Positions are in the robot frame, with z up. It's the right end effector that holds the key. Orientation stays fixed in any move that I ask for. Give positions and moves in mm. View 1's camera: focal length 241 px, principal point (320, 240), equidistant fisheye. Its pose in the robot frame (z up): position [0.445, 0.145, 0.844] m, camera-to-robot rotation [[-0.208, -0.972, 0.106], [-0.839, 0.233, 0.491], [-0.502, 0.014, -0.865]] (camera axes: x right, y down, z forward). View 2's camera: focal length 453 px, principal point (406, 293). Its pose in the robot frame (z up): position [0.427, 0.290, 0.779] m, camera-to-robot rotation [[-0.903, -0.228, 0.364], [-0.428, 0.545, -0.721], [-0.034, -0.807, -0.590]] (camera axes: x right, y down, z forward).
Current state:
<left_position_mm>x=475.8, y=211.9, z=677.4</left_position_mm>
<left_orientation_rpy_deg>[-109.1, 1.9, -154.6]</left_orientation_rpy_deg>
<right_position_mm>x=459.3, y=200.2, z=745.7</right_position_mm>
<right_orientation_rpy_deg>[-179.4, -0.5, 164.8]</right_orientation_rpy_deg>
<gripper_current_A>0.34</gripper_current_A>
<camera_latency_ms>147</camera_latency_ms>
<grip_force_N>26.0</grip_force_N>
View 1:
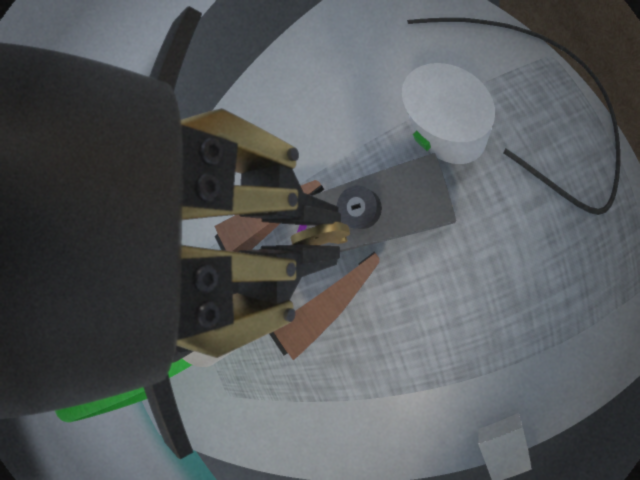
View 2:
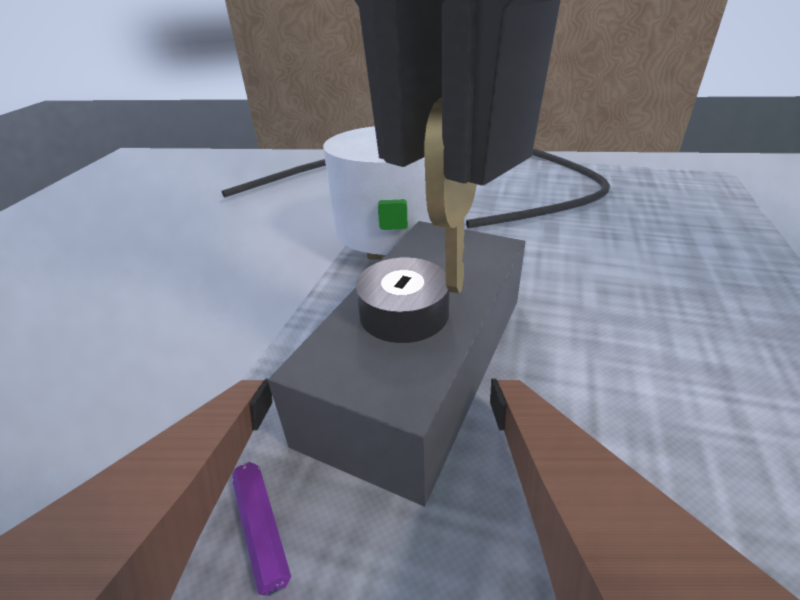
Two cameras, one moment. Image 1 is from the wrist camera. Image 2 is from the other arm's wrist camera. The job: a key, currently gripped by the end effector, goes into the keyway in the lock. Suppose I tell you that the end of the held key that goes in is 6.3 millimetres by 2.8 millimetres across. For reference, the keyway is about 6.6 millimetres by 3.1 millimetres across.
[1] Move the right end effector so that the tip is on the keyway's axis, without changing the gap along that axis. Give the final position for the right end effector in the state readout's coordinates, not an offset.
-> x=478.6, y=191.1, z=745.7

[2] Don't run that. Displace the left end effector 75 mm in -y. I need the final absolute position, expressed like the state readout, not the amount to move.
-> x=475.8, y=136.9, z=677.4
